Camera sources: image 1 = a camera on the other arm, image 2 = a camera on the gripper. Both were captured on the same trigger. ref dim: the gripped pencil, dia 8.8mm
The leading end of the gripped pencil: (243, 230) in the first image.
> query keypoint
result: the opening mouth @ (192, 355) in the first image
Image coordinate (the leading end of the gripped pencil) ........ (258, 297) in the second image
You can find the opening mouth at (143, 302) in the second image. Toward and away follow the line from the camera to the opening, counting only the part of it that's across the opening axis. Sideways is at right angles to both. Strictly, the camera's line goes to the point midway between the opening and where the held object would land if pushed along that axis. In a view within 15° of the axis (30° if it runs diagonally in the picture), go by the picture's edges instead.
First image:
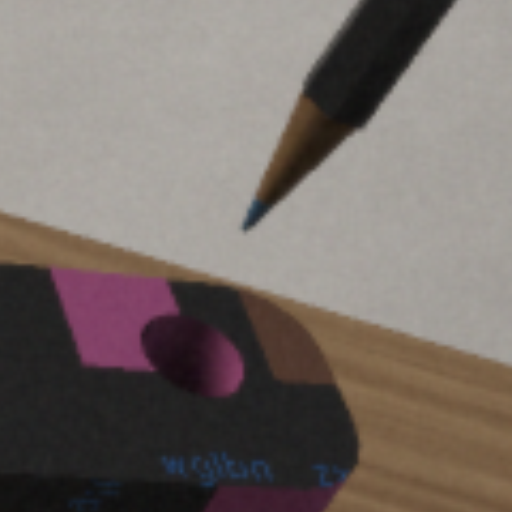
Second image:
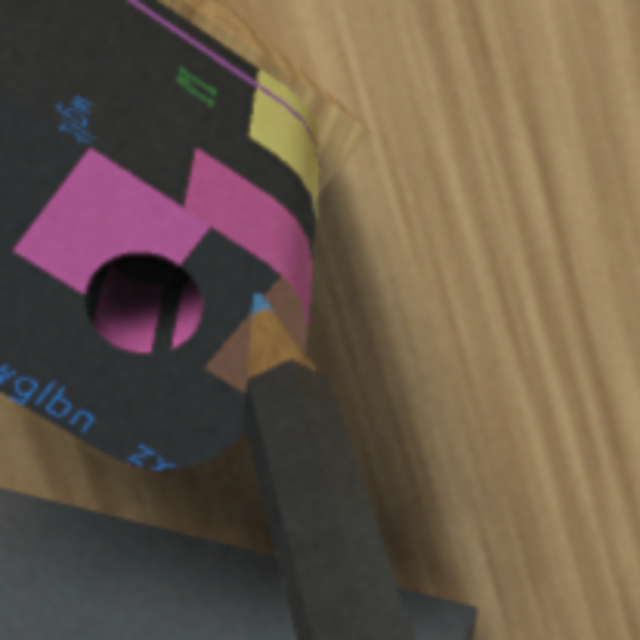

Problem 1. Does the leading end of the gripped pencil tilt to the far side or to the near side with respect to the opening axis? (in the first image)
near side

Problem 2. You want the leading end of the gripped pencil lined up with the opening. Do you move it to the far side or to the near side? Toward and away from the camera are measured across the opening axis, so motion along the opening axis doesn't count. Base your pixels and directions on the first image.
near side

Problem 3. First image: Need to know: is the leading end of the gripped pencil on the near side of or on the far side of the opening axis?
far side
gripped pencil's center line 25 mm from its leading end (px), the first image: (371, 51)
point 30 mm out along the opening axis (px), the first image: (314, 151)
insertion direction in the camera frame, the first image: [-0.36, 0.66, 0.66]
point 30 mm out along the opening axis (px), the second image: (105, 472)
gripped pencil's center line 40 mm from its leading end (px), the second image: (330, 552)
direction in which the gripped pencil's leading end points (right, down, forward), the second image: [-0.20, -0.52, 0.83]
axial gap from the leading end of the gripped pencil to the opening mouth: 8 mm
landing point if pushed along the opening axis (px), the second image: (262, 256)
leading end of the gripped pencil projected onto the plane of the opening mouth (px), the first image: (213, 281)
